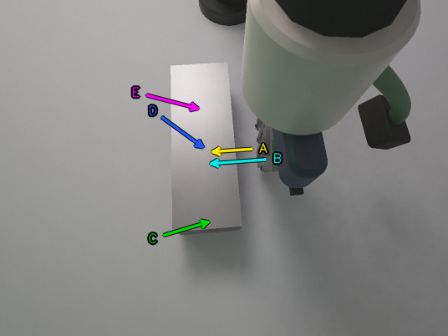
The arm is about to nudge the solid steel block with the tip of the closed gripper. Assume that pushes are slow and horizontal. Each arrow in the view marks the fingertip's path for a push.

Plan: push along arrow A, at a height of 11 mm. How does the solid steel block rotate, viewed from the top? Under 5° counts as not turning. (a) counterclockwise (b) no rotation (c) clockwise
b

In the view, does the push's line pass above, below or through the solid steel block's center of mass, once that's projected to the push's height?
Through it

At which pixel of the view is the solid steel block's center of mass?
(204, 147)

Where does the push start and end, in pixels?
From (251, 148) to (212, 151)
